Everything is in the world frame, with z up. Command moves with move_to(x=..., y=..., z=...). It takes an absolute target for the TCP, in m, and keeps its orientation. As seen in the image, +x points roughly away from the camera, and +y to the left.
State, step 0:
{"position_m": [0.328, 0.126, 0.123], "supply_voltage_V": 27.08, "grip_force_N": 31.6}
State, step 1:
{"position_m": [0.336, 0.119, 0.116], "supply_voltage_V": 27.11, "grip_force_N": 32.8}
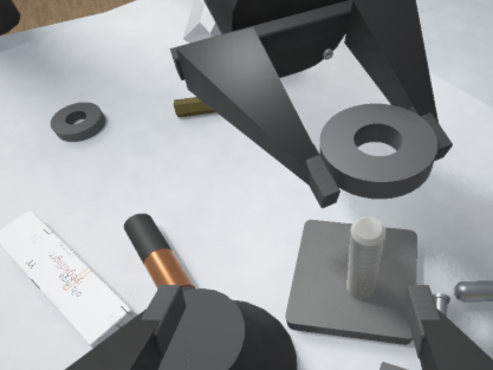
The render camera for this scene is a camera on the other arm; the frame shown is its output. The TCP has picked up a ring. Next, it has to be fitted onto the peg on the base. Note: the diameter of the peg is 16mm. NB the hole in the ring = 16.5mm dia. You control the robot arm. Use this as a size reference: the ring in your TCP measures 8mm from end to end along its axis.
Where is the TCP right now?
[0.336, 0.119, 0.116]
